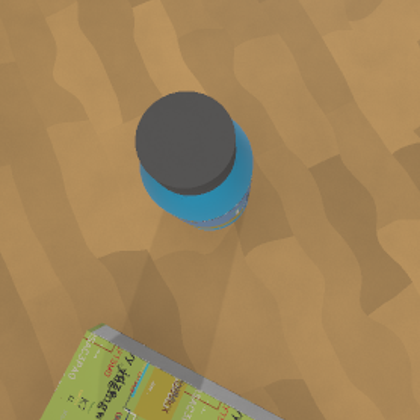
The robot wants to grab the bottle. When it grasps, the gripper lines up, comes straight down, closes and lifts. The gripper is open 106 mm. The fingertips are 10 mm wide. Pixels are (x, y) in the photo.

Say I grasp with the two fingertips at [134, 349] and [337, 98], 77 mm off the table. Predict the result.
The fingers miss it, and close on air.
